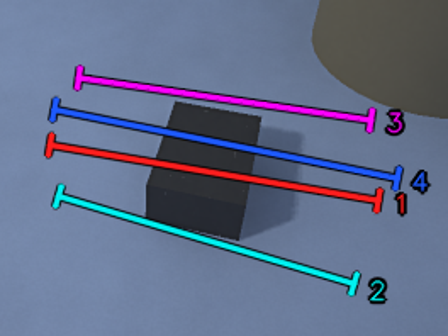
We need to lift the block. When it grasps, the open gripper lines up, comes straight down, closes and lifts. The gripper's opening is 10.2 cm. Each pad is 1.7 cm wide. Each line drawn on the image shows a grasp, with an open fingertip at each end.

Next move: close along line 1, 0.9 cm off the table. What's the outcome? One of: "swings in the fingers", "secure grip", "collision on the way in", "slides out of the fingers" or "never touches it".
secure grip
